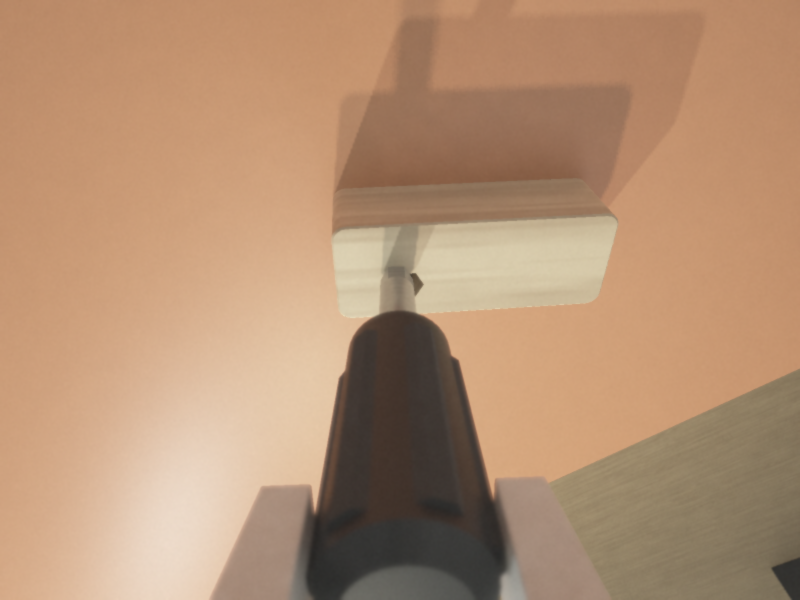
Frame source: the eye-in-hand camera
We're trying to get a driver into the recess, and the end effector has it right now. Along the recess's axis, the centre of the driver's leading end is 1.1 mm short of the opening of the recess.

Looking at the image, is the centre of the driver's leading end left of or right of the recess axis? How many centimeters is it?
left, 0.28 cm

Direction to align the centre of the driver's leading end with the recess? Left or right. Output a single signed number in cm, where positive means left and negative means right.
-0.28

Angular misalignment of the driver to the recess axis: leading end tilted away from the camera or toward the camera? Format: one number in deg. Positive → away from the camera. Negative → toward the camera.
14

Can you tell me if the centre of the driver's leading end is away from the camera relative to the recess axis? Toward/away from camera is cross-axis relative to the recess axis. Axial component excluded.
no

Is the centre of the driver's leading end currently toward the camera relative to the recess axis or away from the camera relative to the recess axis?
toward

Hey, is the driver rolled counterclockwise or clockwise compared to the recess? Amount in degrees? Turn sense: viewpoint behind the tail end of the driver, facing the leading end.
0°

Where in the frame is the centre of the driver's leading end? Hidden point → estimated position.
x=396, y=279

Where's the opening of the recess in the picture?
x=407, y=285

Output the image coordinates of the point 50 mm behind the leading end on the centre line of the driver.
x=399, y=371

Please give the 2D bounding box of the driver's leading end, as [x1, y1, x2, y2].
[383, 267, 409, 290]

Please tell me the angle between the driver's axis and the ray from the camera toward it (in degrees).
20°

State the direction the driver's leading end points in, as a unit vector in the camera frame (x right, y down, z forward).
[-0.02, -0.38, 0.92]

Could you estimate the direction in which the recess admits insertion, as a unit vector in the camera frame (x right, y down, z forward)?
[-0.09, -0.59, 0.80]

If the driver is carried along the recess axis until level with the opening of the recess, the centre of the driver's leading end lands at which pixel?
x=396, y=277

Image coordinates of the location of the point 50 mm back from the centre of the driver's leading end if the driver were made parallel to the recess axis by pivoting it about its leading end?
x=418, y=418
